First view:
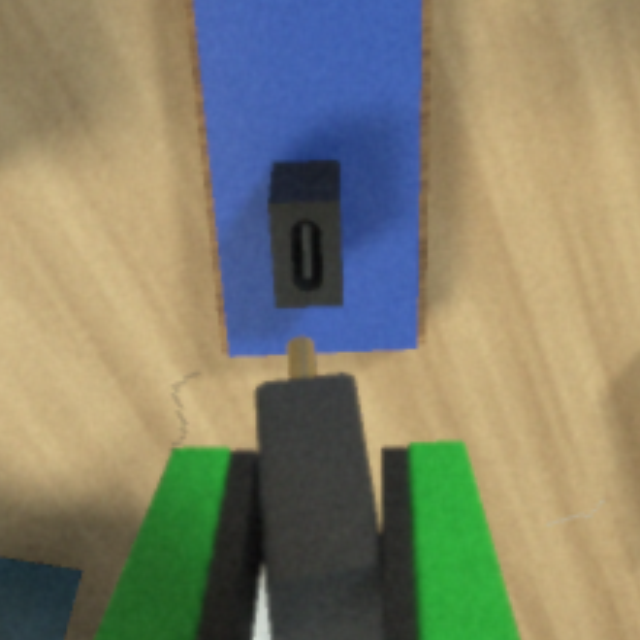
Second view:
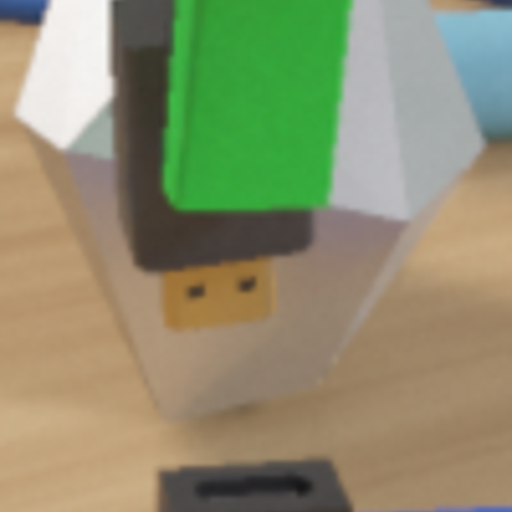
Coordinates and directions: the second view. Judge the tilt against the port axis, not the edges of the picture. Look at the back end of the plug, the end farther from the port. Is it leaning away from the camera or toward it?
Toward it
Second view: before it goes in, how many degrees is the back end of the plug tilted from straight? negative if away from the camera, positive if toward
+7°
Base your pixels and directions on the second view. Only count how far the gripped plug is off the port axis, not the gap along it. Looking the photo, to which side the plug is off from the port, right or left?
Left
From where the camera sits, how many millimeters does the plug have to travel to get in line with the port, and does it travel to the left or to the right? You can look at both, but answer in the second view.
3.0 mm, to the right
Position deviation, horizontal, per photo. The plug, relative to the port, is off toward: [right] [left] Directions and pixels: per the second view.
Left
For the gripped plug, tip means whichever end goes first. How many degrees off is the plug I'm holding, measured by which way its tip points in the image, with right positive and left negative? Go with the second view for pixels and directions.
4°
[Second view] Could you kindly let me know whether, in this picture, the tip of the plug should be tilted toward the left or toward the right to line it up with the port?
The tip should be tilted toward the left.
